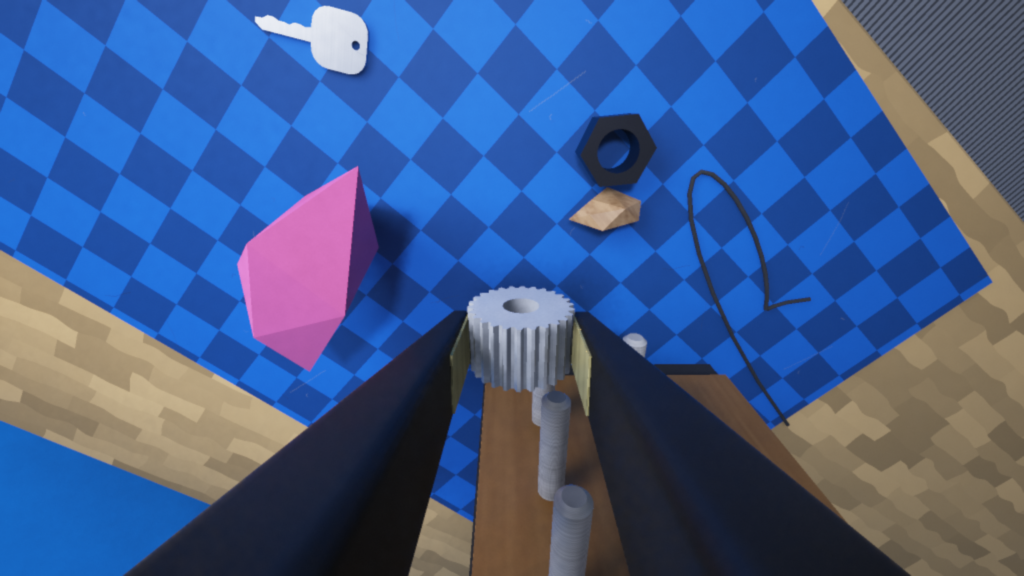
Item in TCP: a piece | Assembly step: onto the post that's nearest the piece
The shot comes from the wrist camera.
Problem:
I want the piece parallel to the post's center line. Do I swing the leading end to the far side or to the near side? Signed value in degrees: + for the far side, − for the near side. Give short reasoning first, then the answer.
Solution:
Leading end at (520, 361)
20 mm back along its center line: (520, 311)
If it were straight, that would be at (521, 312)
The difference has a component of 1.4 px to the far side
At about 1.38 px/mm, that's 1.4 / 1.38 = 1.0 mm
Its rear end leans asin(1.0 / 20) = 3° that way, so its leading end points to the near side
Answer: 3

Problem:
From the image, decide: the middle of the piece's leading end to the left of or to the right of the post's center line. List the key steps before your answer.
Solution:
Leading end at (520, 361), post at (556, 396)
Gap along the axis ≈ 14.3 mm
Pushed straight on, it lands at (520, 393)
Its miss has a component of 36.6 px left
Scale that way ≈ 2.7 px/mm
Offset = 36.6 / 2.7 = 13.6 mm
Answer: left

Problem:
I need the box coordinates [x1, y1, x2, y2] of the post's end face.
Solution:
[547, 390, 565, 403]

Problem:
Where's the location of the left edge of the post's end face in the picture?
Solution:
(547, 396)

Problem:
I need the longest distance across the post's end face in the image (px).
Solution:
19

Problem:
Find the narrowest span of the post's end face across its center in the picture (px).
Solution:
12

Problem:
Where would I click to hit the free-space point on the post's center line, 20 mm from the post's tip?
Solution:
(559, 350)

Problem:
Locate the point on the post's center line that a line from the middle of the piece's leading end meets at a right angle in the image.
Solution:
(558, 364)
